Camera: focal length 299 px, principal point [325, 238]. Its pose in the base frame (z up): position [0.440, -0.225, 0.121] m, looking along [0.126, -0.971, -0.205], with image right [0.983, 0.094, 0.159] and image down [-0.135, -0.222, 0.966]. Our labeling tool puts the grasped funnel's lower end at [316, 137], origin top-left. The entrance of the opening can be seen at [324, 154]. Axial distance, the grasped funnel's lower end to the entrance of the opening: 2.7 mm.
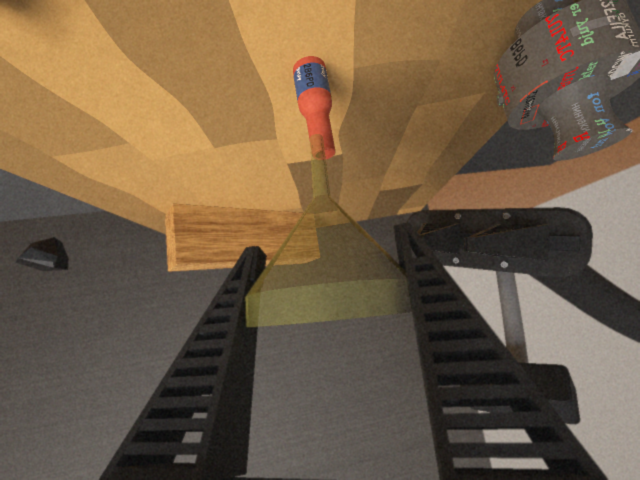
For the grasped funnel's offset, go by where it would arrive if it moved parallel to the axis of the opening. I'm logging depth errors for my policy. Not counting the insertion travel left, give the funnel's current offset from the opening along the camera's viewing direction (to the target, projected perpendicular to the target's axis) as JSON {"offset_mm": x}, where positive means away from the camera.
{"offset_mm": -21}
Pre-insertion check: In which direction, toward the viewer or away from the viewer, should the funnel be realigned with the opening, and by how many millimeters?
Away from the viewer, 21 mm
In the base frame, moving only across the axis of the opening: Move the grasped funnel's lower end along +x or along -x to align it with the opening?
+x
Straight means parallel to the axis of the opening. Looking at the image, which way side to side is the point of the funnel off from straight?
Right
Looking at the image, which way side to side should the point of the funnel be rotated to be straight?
Left
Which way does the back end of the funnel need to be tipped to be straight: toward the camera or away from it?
The back end needs to be tipped away from the camera.
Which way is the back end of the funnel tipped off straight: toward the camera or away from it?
The back end is tipped toward the camera.
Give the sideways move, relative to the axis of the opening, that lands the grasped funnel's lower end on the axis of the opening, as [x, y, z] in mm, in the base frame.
[5.7, -20.5, 0.0]
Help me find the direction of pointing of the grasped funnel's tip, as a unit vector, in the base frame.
[0.07, -0.03, -1.00]
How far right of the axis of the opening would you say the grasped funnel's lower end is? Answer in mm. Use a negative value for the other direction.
-2
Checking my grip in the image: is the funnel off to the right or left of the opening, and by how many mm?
Left, 2 mm
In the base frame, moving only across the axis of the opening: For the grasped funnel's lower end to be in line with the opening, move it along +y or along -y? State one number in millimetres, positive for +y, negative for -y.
-21
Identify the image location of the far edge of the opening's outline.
[324, 158]
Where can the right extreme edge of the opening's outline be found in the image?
[332, 153]
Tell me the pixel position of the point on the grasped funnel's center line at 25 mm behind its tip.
[321, 192]
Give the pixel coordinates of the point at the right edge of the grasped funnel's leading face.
[322, 137]
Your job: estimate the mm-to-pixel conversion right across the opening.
2.0
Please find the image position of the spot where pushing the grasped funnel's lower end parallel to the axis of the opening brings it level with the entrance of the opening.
[315, 132]
